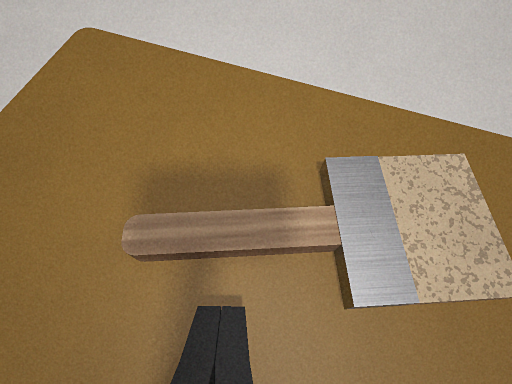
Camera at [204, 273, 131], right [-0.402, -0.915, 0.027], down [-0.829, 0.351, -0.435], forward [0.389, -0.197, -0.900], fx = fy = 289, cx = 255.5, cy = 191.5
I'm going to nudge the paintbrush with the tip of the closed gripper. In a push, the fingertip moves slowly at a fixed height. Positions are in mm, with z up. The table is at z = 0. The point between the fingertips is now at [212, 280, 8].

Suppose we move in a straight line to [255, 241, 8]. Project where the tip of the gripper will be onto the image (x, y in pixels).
[268, 192]

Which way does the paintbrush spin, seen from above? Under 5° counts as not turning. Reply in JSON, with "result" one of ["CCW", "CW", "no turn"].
{"result": "CW"}
